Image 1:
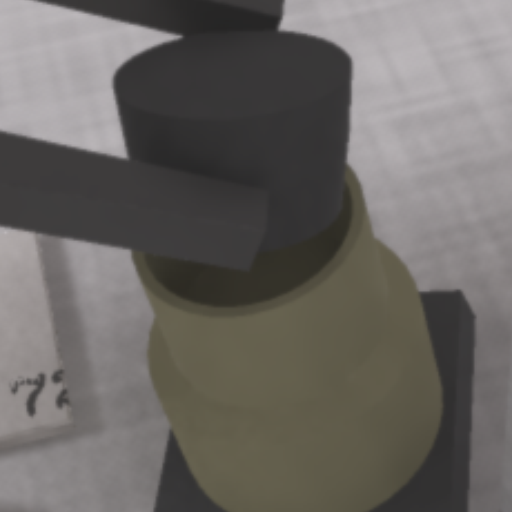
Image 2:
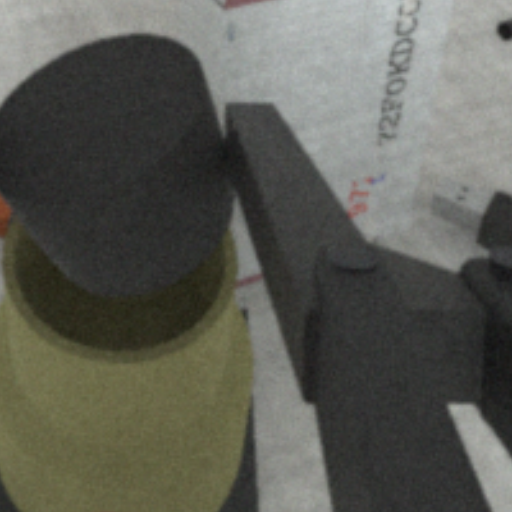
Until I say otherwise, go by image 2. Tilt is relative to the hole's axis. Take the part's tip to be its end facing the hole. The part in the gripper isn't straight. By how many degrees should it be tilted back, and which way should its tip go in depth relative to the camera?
6°, tip away from the camera
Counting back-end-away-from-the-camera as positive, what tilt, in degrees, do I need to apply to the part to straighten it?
-6 degrees
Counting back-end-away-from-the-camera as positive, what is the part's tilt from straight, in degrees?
6 degrees
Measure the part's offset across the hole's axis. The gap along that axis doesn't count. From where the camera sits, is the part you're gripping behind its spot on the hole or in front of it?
Behind
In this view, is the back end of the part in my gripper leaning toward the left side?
Yes
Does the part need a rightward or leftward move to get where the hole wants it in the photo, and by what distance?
Leftward, 3.6 mm
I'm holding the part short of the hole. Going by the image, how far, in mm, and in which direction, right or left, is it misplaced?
3.6 mm, right
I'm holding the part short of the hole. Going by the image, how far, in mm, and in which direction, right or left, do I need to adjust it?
3.6 mm, left
